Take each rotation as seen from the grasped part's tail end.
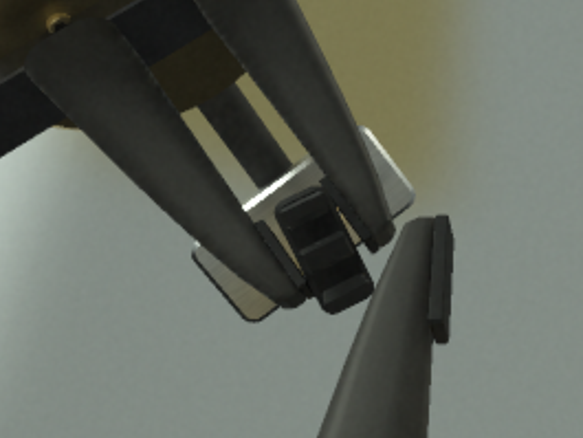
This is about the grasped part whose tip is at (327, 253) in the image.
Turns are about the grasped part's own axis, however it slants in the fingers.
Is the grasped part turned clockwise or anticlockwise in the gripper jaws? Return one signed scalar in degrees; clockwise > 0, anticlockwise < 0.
-8.7
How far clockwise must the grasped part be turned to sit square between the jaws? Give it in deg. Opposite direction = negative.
8.7
